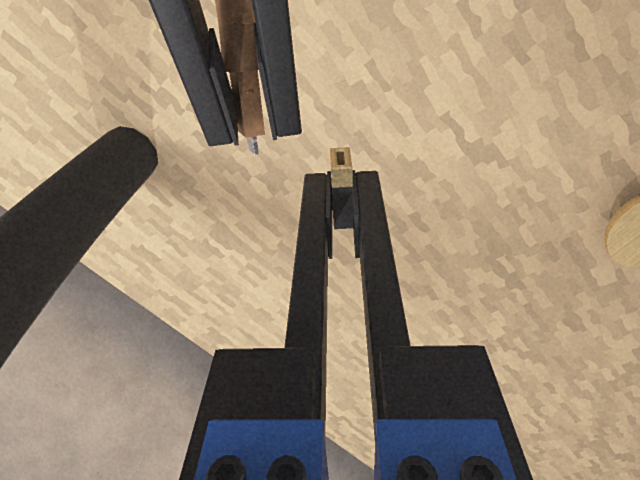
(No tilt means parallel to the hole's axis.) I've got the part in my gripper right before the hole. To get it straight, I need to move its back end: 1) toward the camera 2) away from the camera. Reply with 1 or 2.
1
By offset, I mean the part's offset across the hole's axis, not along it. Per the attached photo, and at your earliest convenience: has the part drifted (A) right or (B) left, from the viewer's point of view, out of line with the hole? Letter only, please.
B
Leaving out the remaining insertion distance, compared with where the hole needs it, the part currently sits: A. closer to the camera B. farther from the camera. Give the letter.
B
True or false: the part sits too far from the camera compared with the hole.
True
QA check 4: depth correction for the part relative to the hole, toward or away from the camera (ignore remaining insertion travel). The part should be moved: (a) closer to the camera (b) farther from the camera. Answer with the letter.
a
